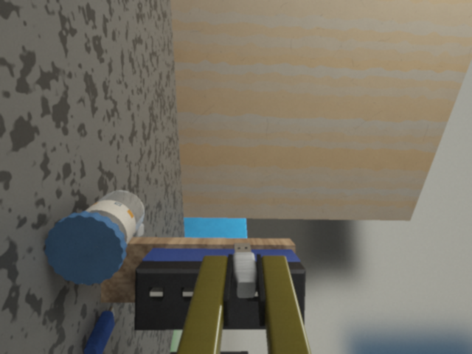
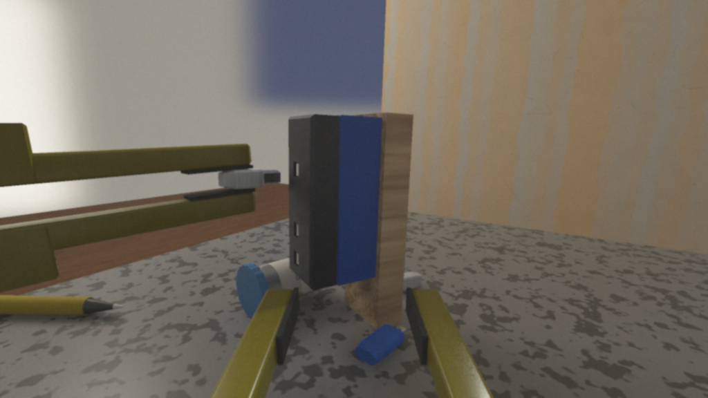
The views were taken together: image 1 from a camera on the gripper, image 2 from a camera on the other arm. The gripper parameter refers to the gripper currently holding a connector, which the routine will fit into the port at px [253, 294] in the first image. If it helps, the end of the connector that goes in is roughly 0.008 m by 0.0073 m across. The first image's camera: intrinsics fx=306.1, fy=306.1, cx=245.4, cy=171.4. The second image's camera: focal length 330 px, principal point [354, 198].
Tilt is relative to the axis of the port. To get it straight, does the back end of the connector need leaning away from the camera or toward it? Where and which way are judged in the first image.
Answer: Toward the camera
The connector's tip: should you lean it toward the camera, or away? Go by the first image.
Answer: away
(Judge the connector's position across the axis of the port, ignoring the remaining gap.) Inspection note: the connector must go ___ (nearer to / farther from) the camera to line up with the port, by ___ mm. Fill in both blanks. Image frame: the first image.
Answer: Farther from, 25.4 mm
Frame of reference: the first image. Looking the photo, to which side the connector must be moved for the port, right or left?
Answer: Right
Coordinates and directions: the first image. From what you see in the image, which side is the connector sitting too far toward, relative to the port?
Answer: The left
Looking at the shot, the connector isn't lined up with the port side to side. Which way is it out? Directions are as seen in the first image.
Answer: Left
